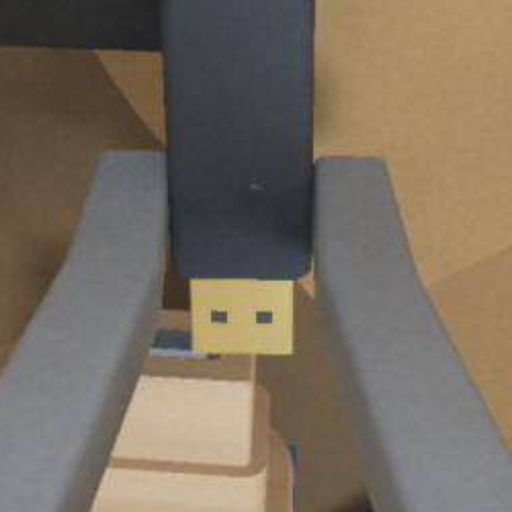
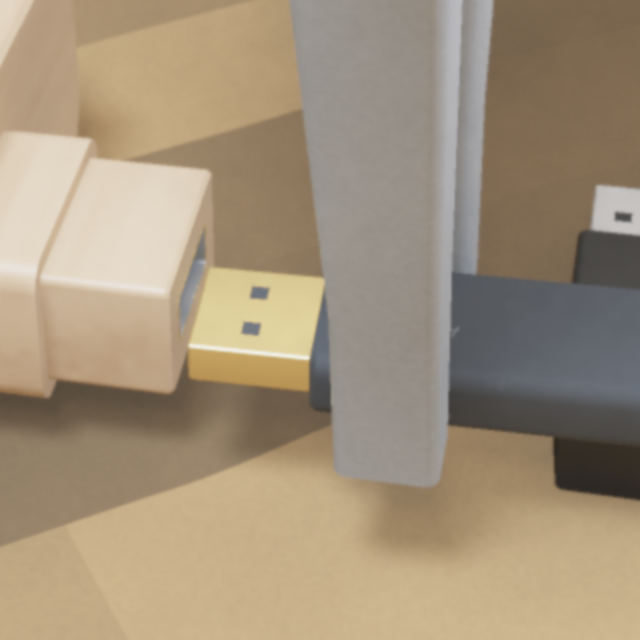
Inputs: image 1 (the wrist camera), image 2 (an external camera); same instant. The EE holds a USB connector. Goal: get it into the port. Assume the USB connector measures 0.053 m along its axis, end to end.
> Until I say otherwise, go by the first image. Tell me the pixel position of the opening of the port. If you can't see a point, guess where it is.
(168, 342)
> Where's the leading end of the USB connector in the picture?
(242, 343)
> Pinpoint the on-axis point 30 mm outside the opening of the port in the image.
(167, 136)
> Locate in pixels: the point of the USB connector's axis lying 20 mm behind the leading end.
(240, 205)
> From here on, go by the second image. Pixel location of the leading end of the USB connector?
(198, 322)
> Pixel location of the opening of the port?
(192, 280)
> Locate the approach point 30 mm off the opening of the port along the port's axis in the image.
(488, 315)
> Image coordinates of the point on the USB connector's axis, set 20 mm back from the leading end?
(402, 342)
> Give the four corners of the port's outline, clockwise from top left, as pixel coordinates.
(204, 223), (205, 262), (180, 339), (178, 299)
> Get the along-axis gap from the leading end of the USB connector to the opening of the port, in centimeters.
0.3 cm
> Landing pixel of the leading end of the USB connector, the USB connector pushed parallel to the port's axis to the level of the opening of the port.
(172, 318)
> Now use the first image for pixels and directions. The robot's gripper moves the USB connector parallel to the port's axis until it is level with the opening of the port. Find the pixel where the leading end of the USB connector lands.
(241, 359)
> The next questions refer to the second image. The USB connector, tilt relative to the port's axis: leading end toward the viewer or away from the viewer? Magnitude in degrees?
toward, 1°
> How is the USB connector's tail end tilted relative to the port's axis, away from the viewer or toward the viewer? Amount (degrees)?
away, 1°
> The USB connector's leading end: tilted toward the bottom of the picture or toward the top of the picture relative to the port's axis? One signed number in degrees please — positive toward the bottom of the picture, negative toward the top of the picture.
1
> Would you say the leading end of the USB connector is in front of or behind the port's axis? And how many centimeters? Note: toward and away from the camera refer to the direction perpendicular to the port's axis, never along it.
in front, 0.9 cm
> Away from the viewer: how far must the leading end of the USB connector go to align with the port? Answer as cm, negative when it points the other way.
0.9
